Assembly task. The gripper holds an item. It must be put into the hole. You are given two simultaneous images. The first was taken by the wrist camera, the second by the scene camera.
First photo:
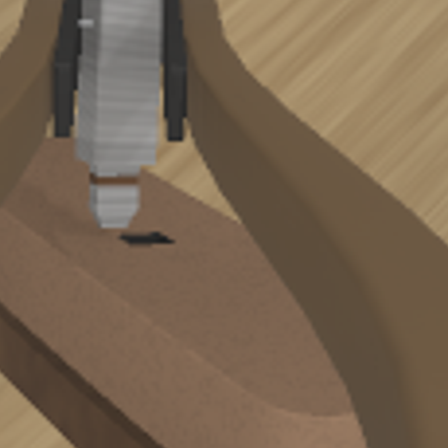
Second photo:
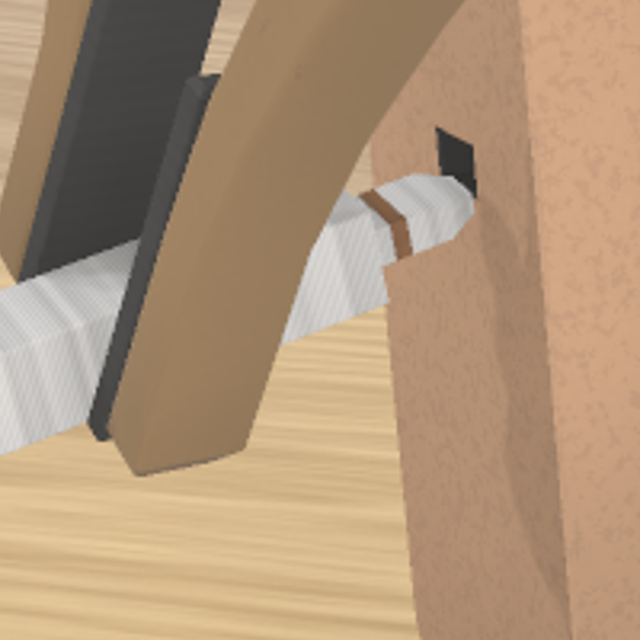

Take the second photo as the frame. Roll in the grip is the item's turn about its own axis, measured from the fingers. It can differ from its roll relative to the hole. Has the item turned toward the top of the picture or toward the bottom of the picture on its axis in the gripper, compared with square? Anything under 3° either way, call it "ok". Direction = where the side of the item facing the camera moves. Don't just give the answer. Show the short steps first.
Across its tip, its midline runs from [461, 184] to [465, 204]
Square in the fingers, that would run from [463, 186] to [463, 202]
So it's rolled about 21° toward the top of the picture
Final answer: up
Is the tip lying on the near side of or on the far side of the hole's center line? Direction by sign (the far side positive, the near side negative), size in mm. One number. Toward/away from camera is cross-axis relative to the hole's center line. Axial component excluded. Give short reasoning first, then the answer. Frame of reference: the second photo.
The second photo: tip at [463, 194], hole at [456, 162]
The first photo: tip at [112, 226], hole at [145, 239]
Let g be the gap along the axis, d the offset away from the second photo's camera, and s the offset downward in the second photo
s ≈ 2.1 mm
In the second photo it looks 0.0 mm out along the axis: 0.93 g + 0.36 d = 0.0
In the first photo it looks -4.0 mm across the axis (right is positive): 0.63 d - 0.78 s = -4.0
Solving: g = 1.5 mm, d = -3.7 mm
Final answer: -3.7
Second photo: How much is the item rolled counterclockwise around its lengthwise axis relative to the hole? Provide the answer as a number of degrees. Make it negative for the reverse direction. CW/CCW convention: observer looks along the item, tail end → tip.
-10
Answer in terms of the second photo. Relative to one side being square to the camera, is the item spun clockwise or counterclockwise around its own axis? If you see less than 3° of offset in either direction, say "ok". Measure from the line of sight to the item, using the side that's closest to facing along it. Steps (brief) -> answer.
Across its tip, its midline runs from [461, 184] to [465, 204]
Square to the camera, that would run from [459, 183] to [467, 205]
So it's rolled about 30° clockwise
Final answer: clockwise
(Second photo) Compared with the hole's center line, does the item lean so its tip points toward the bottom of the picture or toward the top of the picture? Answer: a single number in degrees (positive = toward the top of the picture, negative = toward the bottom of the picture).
9
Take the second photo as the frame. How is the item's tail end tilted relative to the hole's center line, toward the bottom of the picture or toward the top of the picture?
down
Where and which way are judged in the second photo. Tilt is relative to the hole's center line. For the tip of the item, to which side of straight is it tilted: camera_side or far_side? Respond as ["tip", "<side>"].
["tip", "camera_side"]
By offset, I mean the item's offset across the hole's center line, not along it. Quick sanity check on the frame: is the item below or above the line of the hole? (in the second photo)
Below
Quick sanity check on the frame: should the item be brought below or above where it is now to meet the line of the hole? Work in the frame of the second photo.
Above
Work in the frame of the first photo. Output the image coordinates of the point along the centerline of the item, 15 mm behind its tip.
[118, 97]
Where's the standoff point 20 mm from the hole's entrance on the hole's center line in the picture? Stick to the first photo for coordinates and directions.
[168, 72]
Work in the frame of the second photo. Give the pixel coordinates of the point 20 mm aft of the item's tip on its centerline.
[175, 305]
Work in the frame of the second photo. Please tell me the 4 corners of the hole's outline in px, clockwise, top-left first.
[436, 129], [471, 147], [476, 197], [441, 177]
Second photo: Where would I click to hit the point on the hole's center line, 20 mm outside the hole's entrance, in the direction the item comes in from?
[164, 222]
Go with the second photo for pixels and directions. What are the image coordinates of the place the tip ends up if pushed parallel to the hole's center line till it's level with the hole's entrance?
[483, 190]
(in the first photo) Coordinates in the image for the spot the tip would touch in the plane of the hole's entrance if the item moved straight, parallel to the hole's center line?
[110, 238]
